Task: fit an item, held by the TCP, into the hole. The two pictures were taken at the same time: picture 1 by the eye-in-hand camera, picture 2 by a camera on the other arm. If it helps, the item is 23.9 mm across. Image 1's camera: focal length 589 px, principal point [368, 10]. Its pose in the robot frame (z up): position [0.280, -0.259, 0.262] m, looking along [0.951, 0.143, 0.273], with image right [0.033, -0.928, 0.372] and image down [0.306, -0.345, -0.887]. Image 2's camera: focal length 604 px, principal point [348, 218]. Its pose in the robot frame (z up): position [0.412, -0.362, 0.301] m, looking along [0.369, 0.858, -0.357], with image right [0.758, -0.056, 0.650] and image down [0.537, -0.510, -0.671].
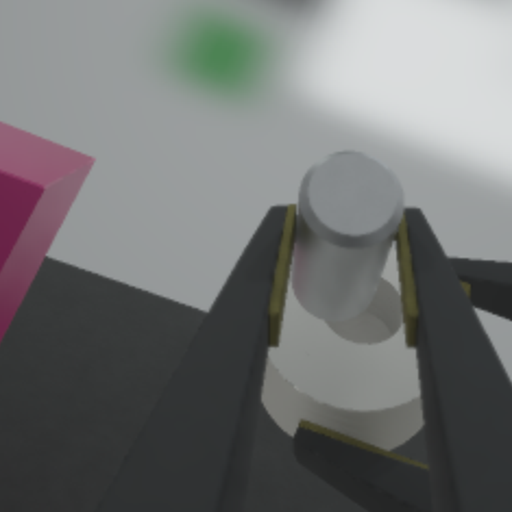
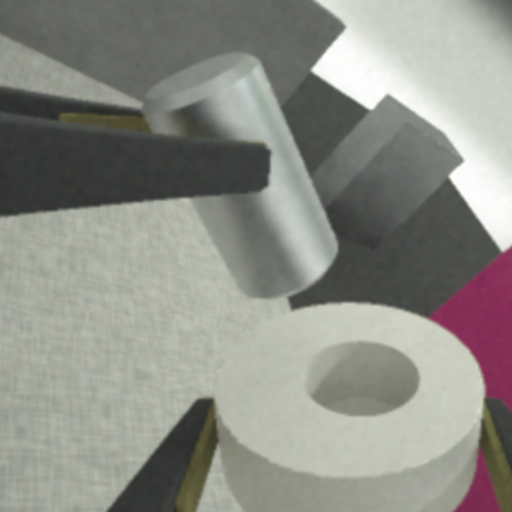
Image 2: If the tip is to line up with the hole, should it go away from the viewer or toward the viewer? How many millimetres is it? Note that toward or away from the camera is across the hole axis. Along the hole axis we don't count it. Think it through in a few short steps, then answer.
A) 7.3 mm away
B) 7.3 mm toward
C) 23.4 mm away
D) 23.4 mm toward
Image 2: tip at [290, 269], hole at [361, 375]
Image 1: tip at [334, 278], hole at [362, 305]
Let g be the gap along the axis, d the offset away from image 2's camera, and s the offset to the right in image 2
s ≈ -15.5 mm
In image 2 it looks 22.7 mm out along the axis: 0.78 g + 0.62 d + 0.04 s = 22.7
In image 1 it looks -9.1 mm across the axis (right is positive): -0.99 d + 0.12 s = -9.1
Solving: g = 24.1 mm, d = 7.3 mm
So: B
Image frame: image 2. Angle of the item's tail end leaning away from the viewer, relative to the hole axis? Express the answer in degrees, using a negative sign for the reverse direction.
-5
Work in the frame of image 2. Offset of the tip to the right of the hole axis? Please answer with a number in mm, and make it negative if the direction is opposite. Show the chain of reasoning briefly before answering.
Tip at [290, 269], hole at [361, 375]
Gap along the axis ≈ 24.1 mm
Pushed straight in, it lands at [294, 357]
Its miss has a component of 66.3 px to the left
Scale that way ≈ 4.28 px/mm
Offset = 66.3 / 4.28 = 15.5 mm
So: -15.5
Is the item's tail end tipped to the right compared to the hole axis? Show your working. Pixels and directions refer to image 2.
Tip at [290, 269]
30 mm back along its center line: [233, 152]
If it were straight, that would be at [284, 139]
The difference has a component of 50.3 px to the left
At about 5.0 px/mm, that's 50.3 / 5.0 = 10.1 mm
Its tail end leans asin(10.1 / 30) = 20° that way, so its tip points to the right
So: No
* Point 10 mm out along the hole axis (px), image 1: [367, 282]
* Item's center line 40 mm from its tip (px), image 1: [349, 207]
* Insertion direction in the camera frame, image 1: [-0.15, 0.91, 0.39]
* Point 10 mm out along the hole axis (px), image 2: [361, 339]
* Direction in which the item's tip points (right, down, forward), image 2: [0.33, 0.82, 0.47]
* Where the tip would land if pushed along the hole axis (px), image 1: [323, 338]
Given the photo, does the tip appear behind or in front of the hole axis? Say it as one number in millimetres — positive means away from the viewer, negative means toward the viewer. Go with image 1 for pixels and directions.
-14.1
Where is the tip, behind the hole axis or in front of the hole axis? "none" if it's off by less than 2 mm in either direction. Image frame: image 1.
In front
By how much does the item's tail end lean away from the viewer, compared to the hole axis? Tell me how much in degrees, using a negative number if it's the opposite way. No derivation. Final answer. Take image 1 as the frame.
-20
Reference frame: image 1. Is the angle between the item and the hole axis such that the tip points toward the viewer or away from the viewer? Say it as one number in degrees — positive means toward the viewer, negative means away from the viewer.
-20
